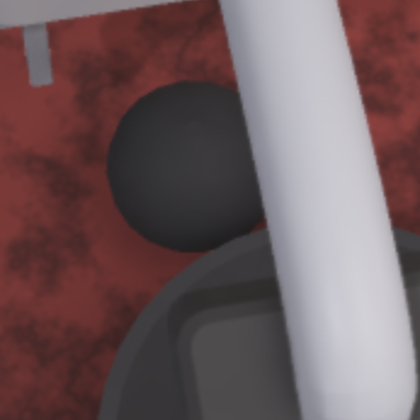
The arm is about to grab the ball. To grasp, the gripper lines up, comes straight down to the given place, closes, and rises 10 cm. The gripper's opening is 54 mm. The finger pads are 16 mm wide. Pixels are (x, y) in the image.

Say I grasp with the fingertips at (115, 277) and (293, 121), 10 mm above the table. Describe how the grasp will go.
It's held firmly, and lifts cleanly.
